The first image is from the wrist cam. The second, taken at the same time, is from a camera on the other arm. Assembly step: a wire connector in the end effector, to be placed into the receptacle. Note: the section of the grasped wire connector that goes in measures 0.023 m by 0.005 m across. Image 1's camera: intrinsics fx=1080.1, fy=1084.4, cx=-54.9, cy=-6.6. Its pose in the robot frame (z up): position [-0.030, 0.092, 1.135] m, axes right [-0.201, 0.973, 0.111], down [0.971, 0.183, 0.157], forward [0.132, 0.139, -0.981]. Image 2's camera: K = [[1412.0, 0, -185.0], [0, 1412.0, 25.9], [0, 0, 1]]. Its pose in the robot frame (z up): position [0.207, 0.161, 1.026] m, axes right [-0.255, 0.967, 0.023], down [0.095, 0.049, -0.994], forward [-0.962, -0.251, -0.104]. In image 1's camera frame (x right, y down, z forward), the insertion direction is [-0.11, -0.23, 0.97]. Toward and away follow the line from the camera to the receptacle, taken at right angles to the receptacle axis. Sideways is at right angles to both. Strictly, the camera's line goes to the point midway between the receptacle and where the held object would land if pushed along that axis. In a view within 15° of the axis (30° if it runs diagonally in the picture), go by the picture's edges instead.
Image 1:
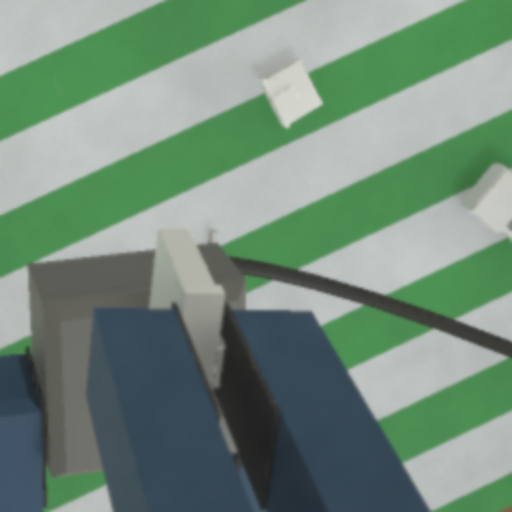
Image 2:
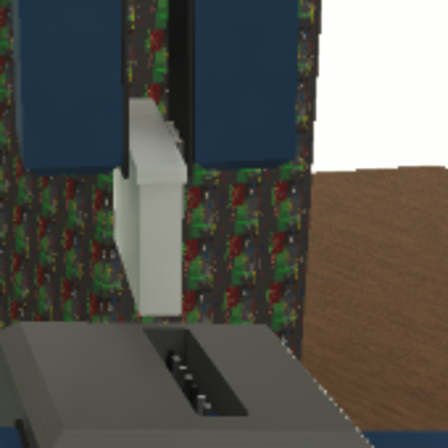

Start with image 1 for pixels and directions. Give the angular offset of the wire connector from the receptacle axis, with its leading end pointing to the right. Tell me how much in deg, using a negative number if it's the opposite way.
6
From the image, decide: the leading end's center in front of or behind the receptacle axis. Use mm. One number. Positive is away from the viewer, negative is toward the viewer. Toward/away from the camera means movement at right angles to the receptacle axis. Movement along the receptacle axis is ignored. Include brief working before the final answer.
Image 1: leading end at (166, 291), receptacle at (164, 382)
Image 2: leading end at (146, 275), receptacle at (192, 368)
Let g be the gap along the axis, d the offset away from image 1's camera, and s the offset to the right in image 1
s ≈ 7.5 mm
In image 1 it looks -11.6 mm out along the axis: 0.6 g + 0.8 d - 0.03 s = -11.6
In image 2 it looks 10.6 mm out along the axis: 0.92 g - 0.28 d + 0.26 s = 10.6
Solving: g = 4.1 mm, d = -17.3 mm
Answer: -17.3
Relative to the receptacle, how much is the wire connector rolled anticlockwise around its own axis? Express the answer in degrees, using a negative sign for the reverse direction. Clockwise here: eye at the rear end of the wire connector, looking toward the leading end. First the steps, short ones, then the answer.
Across its leading end, its midline runs from (150, 291) to (181, 292)
Matched to the receptacle, that would run from (150, 292) to (181, 290)
So it's rolled about 5° clockwise
Answer: -5
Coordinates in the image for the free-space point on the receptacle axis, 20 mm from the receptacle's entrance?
(206, 459)
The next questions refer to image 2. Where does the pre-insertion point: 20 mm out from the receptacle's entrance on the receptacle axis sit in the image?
(204, 195)
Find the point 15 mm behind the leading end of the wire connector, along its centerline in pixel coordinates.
(145, 161)
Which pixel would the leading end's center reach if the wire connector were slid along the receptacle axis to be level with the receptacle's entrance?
(144, 306)
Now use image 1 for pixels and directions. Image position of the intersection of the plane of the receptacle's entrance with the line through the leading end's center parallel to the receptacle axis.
(158, 279)
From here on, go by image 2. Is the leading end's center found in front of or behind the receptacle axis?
behind
